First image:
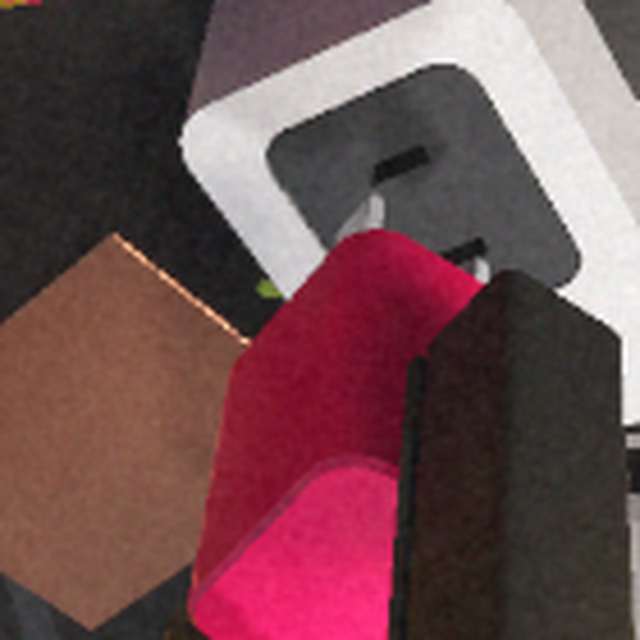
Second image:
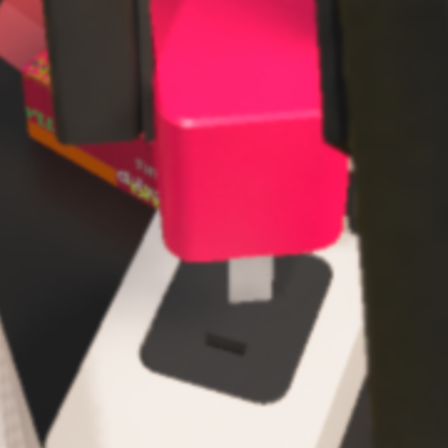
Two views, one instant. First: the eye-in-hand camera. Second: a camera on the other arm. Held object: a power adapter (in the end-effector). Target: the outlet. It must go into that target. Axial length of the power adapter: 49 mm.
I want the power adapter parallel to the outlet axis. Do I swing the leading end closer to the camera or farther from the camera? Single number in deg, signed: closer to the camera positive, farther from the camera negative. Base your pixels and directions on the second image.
0

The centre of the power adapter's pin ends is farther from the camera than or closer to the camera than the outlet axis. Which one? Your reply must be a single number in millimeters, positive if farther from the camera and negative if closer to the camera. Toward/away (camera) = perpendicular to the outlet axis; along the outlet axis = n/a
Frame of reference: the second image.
+2.3

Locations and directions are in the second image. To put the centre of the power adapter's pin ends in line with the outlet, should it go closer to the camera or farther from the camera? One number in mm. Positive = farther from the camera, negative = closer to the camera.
-2.3

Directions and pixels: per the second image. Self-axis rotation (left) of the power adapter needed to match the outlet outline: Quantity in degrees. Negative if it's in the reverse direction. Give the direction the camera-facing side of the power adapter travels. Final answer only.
+26
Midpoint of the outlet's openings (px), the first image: (427, 212)
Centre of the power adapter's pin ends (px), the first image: (413, 247)
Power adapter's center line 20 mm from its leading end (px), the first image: (402, 379)
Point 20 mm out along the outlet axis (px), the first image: (418, 333)
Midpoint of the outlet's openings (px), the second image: (237, 312)
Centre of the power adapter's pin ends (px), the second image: (245, 264)
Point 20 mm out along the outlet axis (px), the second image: (239, 233)
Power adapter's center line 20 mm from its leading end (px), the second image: (246, 181)
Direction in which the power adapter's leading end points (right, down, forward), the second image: [0.00, 0.63, 0.78]
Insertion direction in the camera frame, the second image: [-0.01, 0.63, 0.77]
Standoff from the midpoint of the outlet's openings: 9.4 mm
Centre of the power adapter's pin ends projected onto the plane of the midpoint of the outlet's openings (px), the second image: (244, 300)
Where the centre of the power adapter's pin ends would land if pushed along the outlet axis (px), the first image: (417, 193)
